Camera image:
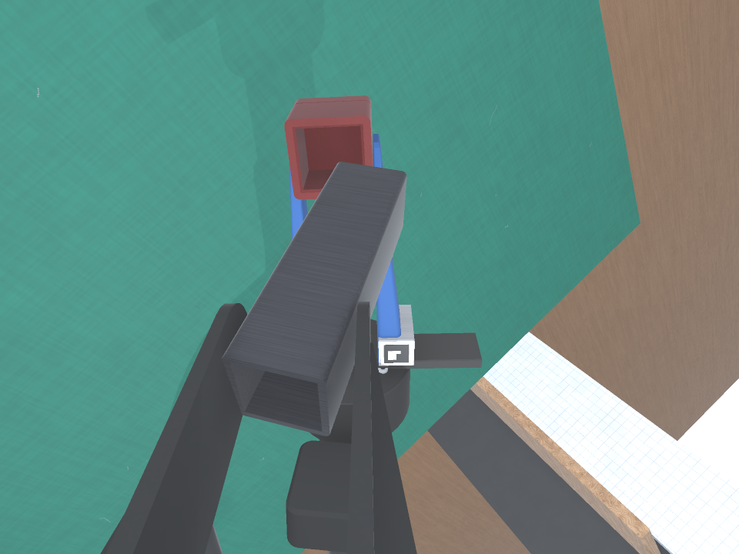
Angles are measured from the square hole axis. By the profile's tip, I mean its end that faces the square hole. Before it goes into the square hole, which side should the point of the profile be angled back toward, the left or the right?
It should be angled back toward the left.
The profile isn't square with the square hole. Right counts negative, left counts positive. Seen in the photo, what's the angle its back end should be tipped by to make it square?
-13°
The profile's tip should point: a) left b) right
a
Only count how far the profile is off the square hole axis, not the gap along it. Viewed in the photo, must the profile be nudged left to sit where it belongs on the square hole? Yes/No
Yes
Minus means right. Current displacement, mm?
-13.8 mm
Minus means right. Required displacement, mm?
13.8 mm
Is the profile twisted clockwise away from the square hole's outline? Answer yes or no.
Yes
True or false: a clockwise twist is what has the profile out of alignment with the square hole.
True
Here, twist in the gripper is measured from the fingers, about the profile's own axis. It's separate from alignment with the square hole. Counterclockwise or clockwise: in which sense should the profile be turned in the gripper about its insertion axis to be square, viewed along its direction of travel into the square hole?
Counterclockwise
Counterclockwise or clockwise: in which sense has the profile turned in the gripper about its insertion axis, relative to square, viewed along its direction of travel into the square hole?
Clockwise
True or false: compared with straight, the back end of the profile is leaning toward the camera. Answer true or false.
false
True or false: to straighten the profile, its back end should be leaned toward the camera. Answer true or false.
true
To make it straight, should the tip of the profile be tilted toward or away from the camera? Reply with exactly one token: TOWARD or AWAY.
AWAY
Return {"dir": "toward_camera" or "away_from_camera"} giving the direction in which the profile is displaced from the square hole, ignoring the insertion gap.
{"dir": "toward_camera"}
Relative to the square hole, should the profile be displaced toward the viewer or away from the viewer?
Away from the viewer
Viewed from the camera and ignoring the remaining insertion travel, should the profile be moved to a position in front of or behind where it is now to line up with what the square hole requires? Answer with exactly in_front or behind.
behind
